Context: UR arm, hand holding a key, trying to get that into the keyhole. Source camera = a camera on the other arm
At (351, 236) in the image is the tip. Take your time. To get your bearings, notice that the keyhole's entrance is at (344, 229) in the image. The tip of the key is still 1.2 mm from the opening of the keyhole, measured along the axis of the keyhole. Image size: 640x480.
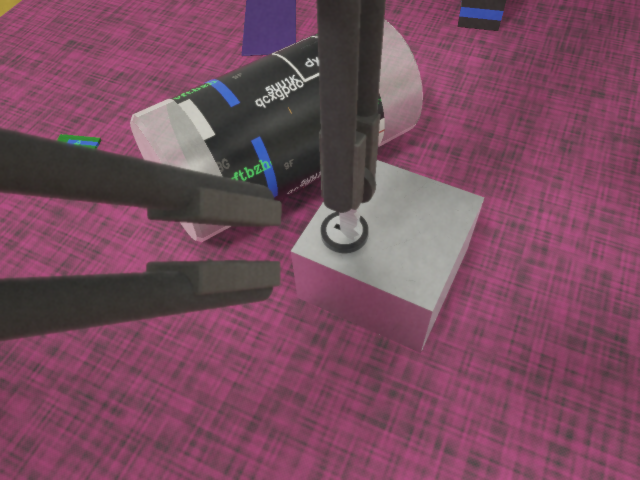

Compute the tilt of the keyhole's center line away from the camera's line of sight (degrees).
36
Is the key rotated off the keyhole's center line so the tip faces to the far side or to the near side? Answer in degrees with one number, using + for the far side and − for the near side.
3
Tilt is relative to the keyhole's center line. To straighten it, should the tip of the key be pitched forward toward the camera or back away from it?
The tip should be pitched forward toward the camera.
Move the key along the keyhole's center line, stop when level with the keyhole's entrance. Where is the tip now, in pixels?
(351, 238)
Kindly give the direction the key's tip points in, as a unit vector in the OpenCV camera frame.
[0.07, 0.52, 0.85]
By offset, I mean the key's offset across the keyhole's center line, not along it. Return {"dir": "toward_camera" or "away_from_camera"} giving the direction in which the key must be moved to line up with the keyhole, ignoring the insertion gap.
{"dir": "away_from_camera"}
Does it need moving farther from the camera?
Yes.
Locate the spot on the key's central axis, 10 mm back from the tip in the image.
(351, 222)
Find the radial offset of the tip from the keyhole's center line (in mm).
5.2
